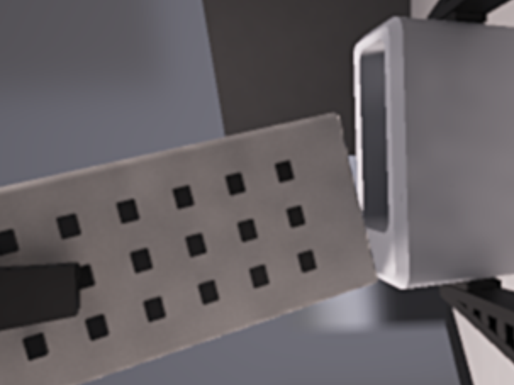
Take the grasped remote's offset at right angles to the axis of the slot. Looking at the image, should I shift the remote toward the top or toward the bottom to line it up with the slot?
Shift it toward the top of the image.
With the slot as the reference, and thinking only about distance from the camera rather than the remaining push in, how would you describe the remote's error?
Further from the camera than the target
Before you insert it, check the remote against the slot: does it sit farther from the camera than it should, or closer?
Farther
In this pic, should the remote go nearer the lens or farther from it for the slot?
Nearer
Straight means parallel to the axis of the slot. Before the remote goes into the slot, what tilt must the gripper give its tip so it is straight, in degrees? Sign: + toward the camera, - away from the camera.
-2°
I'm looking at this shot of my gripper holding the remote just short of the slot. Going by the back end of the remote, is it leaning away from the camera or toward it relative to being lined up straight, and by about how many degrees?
Away from the camera, 2°
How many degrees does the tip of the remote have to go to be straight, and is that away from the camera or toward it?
2°, away from the camera
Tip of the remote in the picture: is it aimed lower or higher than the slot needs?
higher
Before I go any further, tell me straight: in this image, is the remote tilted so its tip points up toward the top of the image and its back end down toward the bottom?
Yes
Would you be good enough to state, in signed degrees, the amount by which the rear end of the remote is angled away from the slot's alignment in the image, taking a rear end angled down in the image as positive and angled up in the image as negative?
+12°
